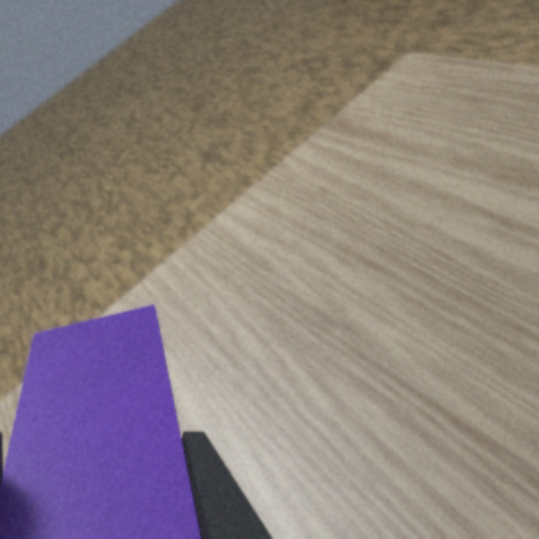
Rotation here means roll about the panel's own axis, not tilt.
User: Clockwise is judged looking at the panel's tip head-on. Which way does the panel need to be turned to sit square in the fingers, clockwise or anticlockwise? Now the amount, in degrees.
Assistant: 13.8° anticlockwise
